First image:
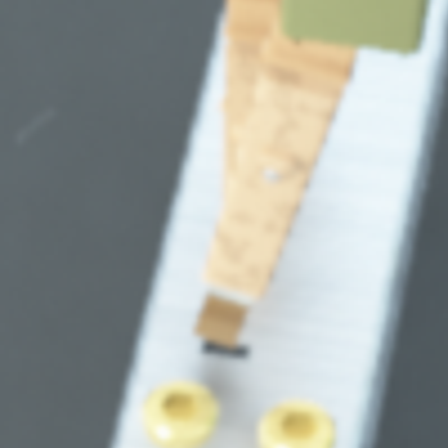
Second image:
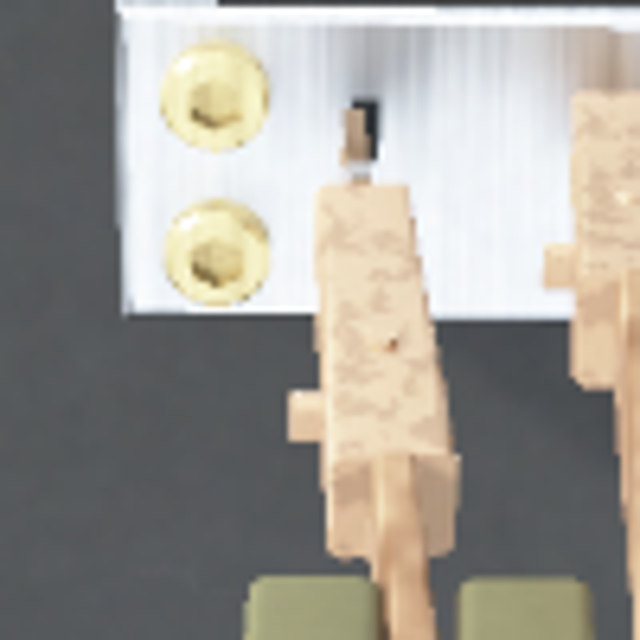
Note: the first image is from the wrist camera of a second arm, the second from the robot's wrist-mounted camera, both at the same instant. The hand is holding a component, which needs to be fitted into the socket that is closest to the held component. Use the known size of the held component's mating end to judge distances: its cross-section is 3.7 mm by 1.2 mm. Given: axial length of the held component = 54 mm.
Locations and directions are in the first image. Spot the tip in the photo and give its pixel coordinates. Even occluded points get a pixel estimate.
[214, 336]

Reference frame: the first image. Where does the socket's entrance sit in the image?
[225, 349]

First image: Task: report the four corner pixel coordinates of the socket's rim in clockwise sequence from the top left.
[203, 338], [251, 346], [248, 360], [199, 352]

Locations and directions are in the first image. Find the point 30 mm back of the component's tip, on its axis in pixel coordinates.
[309, 60]

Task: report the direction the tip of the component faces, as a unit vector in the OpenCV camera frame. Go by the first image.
[-0.19, 0.59, 0.79]

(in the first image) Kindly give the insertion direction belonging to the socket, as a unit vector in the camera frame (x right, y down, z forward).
[0.00, 0.56, 0.83]

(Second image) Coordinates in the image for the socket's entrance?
[365, 131]

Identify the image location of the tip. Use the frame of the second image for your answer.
[351, 134]

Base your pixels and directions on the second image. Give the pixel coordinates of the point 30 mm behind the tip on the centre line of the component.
[393, 513]

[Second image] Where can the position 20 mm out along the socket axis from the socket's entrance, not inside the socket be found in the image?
[356, 308]

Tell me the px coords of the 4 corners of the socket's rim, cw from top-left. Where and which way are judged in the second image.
[352, 97], [379, 98], [379, 164], [352, 163]

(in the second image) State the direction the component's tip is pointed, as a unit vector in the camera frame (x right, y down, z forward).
[-0.09, -0.57, 0.81]

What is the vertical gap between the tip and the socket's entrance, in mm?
2 mm

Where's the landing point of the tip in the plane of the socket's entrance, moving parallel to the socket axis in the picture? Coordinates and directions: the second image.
[352, 116]

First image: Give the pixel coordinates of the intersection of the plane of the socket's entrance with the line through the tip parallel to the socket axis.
[213, 354]

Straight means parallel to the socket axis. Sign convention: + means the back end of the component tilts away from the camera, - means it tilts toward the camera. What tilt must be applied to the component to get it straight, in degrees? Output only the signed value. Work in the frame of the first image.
-3.9

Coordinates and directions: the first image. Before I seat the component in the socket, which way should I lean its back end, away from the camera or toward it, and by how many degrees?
Toward the camera, by 3.9 degrees.

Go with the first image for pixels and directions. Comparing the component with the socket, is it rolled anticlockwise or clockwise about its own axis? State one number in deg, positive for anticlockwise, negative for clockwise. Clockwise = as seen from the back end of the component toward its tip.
-0.8

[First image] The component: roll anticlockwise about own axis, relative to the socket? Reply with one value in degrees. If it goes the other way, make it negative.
-0.8

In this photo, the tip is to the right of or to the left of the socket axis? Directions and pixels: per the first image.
left

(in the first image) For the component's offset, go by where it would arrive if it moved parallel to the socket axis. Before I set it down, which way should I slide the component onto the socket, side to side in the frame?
Right

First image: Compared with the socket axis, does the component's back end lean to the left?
no

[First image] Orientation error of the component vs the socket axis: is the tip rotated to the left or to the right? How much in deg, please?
left, 10.9 degrees

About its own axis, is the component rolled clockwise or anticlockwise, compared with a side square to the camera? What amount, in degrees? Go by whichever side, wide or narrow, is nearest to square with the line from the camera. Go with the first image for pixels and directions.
Can't tell exactly from this view: probably between 7.0 degrees clockwise and 24.0 degrees anticlockwise. I'd look again from closer, or from another side.

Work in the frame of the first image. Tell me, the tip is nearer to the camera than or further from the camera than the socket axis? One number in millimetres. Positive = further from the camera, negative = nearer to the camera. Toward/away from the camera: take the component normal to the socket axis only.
-1

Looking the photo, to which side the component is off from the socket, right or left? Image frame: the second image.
Left

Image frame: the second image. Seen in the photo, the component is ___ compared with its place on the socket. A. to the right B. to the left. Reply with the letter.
B
